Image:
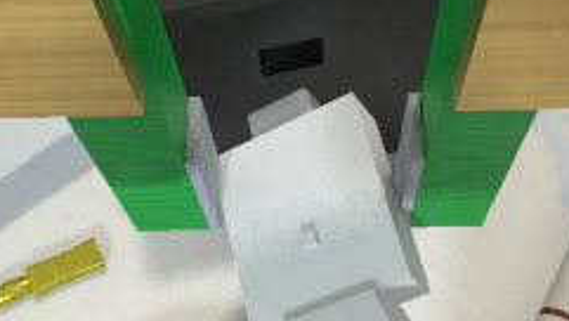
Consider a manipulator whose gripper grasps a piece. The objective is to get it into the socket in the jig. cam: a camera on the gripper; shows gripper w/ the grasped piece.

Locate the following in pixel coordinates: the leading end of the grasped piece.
[285, 110]
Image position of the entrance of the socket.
[291, 57]
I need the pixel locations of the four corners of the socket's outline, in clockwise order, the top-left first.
[258, 50], [323, 36], [323, 64], [262, 77]
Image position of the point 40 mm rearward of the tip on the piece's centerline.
[339, 304]
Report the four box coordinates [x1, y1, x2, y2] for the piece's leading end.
[247, 87, 322, 132]
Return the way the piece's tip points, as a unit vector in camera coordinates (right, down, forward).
[-0.25, -0.91, 0.34]
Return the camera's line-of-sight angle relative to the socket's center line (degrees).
56°
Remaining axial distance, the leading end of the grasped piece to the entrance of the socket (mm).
12 mm
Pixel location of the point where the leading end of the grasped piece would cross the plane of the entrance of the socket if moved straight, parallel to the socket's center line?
[271, 57]
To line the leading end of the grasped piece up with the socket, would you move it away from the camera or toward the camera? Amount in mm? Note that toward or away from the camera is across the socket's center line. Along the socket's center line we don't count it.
Away, 2 mm
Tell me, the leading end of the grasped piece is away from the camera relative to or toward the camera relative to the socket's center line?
Toward
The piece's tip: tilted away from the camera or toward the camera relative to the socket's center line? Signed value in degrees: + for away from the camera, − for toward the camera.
+1
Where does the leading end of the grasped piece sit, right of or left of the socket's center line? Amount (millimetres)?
Left, 4 mm
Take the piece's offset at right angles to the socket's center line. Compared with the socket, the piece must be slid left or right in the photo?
Right
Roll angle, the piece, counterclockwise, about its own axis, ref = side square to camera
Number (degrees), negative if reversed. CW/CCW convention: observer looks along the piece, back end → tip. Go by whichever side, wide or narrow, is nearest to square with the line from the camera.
+18
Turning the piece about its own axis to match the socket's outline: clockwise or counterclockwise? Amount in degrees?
Clockwise, 23°
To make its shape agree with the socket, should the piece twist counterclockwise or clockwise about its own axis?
Clockwise
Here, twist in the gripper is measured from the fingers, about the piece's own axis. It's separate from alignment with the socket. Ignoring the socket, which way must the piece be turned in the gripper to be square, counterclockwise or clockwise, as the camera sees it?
It must be turned clockwise in the gripper.
